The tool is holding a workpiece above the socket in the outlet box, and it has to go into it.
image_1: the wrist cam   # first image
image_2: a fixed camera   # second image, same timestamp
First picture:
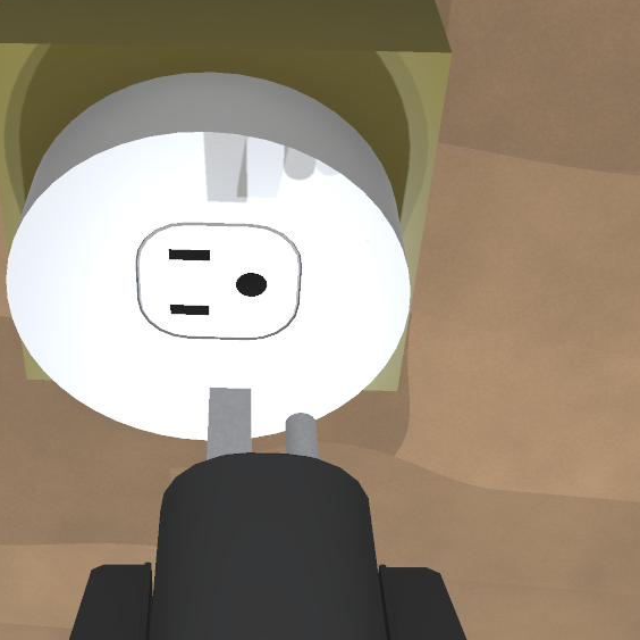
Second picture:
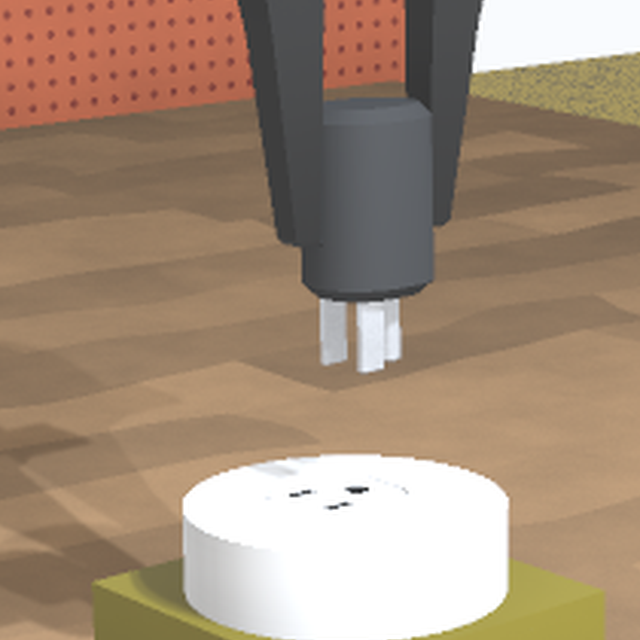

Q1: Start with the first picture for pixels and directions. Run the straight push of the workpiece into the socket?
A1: No. Tilt the workpiece's tail end 2.2 degrees away from the viewer, pivoting on its tip. Move the workpiece 8.0 mm to the left and 2.5 mm toward the viewer. Then push it straight in.
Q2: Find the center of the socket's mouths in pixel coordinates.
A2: (218, 283)
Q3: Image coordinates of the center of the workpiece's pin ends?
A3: (262, 420)
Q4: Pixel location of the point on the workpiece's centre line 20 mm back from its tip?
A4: (264, 524)
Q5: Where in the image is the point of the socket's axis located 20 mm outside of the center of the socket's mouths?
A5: (213, 363)
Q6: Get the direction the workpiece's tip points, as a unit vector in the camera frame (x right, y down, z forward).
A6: [0.03, -0.57, 0.82]
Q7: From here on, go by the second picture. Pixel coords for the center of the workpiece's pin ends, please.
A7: (370, 363)
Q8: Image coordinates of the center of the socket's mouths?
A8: (337, 495)
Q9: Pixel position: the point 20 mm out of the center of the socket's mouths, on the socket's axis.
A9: (336, 409)
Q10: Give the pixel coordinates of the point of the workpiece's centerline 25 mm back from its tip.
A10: (367, 252)
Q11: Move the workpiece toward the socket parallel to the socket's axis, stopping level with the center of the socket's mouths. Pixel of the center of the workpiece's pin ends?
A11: (371, 490)
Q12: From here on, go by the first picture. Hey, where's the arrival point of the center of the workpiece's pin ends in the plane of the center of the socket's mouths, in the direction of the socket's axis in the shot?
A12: (262, 296)
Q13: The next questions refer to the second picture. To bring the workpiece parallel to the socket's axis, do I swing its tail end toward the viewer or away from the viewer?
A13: Toward
